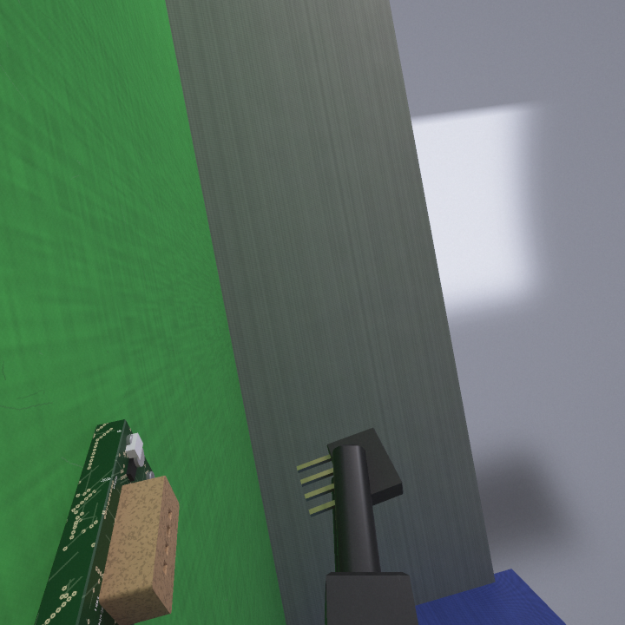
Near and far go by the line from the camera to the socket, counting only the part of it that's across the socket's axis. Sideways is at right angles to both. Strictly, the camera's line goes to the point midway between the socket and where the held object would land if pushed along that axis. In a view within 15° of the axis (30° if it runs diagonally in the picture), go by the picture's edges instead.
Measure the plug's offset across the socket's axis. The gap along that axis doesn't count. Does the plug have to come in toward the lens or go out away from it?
in
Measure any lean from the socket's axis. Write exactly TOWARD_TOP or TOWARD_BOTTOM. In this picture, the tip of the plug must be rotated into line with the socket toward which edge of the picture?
TOWARD_TOP
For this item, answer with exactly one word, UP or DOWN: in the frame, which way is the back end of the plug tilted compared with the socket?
UP
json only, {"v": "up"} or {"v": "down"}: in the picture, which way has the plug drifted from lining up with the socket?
{"v": "up"}
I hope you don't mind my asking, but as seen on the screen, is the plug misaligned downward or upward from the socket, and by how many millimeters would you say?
Upward, 3.9 mm
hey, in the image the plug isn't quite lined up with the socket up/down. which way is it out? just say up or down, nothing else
up
